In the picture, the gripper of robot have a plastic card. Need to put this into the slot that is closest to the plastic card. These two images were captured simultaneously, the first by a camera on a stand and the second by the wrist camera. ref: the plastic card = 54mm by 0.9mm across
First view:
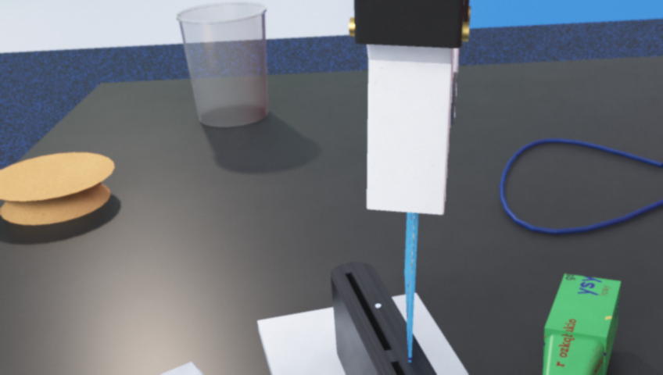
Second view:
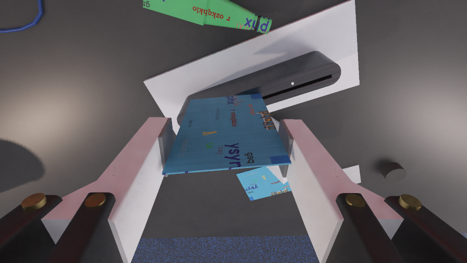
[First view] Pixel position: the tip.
(407, 314)
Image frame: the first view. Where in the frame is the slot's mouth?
(366, 308)
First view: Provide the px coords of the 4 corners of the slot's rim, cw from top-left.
(345, 273), (351, 272), (391, 349), (384, 350)
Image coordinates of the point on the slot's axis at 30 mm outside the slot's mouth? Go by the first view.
(362, 233)
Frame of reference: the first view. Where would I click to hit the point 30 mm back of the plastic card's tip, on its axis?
(410, 239)
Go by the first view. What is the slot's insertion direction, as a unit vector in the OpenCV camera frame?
[0.07, 0.92, 0.40]
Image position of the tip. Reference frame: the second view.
(225, 97)
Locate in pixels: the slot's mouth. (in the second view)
(218, 113)
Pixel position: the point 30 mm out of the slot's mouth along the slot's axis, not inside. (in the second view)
(214, 133)
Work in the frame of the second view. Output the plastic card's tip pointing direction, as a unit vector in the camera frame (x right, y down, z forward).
[-0.02, -0.48, 0.88]
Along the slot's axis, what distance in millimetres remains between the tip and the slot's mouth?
1.7 mm
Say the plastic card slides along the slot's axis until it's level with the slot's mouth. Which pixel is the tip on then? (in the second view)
(225, 96)
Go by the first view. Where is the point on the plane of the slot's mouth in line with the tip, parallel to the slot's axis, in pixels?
(407, 318)
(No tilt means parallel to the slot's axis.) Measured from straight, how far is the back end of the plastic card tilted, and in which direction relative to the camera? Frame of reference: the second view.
4.5°, toward the camera
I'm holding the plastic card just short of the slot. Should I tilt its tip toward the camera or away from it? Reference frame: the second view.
Toward the camera.
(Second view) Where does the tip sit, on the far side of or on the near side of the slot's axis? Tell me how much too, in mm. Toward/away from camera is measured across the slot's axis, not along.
Near side, 15.8 mm
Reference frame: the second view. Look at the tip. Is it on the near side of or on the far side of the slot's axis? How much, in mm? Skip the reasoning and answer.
Near side, 15.8 mm
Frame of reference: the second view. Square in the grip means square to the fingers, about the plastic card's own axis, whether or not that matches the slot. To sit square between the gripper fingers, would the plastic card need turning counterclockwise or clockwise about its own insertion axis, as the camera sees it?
Clockwise
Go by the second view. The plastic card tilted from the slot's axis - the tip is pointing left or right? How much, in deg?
Left, 2.3°
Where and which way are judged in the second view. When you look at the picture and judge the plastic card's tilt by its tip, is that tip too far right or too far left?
The tip is too far left.
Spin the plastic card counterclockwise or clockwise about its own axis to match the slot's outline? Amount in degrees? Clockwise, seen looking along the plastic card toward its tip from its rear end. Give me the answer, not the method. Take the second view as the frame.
Counterclockwise, 15.9°
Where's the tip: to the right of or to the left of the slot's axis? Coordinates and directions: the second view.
Right
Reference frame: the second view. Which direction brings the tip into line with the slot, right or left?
Left
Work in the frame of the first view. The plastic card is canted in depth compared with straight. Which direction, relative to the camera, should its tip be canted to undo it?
Toward the camera
